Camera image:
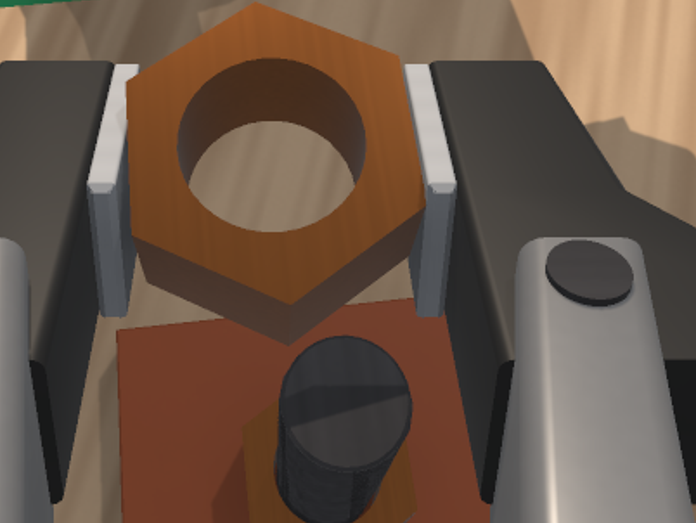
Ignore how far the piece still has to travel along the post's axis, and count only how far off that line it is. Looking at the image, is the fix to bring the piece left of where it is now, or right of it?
The fix is to bring it right.
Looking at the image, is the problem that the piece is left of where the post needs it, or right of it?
It's left of it.
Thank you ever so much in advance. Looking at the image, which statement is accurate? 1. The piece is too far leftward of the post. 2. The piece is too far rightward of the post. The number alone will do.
1
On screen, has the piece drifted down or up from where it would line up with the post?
Up
